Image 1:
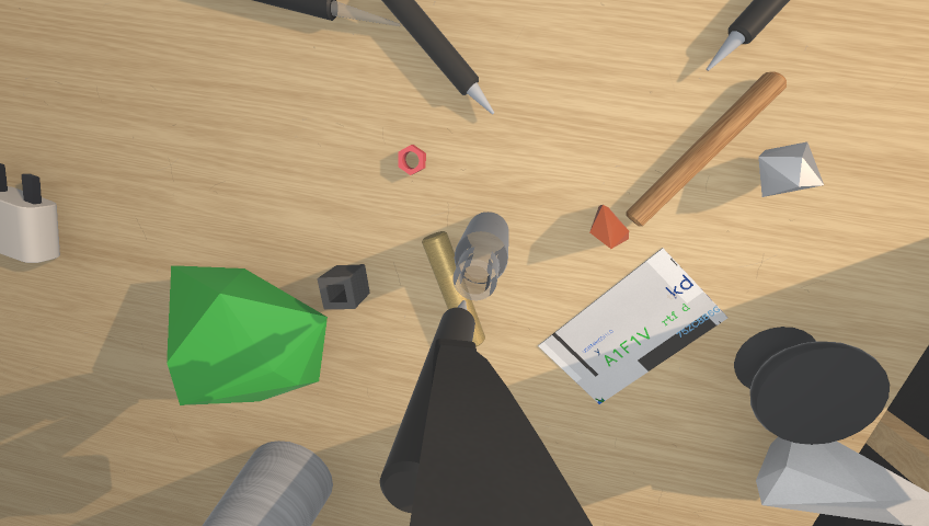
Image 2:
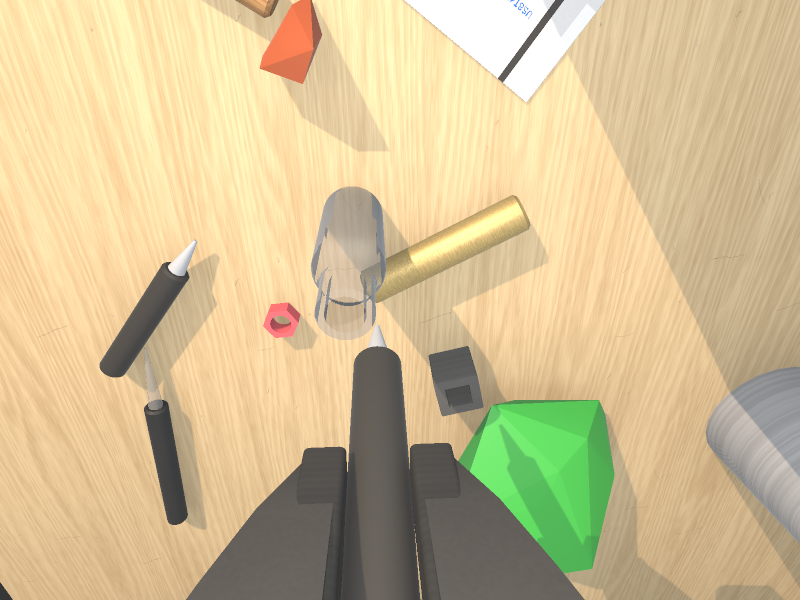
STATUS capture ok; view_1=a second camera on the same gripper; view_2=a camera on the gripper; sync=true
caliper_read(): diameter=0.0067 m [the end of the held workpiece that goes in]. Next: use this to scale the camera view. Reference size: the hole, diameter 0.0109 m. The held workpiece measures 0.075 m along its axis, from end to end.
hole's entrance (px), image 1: [474, 280]
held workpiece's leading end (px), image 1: [463, 301]
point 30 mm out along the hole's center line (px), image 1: [464, 318]
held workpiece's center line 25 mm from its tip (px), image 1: [454, 336]
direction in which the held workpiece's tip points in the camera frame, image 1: [0.11, -0.31, 0.95]
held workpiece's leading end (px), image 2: [377, 326]
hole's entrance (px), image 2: [345, 315]
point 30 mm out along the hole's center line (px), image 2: [339, 392]
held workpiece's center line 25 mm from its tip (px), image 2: [377, 390]
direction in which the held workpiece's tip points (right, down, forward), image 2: [-0.05, -0.50, 0.87]
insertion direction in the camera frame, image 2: [-0.05, -0.50, 0.86]
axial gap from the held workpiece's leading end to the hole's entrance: 2.2 mm
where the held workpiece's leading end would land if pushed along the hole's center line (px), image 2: [376, 322]
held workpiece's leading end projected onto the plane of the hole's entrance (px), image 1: [464, 299]
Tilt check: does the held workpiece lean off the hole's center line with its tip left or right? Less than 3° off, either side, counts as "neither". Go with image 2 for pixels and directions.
neither
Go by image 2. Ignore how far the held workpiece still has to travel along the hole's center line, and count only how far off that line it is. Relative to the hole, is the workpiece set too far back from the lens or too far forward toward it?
Too far back from the lens, 2.0 mm.
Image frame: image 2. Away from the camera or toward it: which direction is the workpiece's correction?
Toward the camera.
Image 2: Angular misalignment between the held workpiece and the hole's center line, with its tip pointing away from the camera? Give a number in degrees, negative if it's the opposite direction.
1
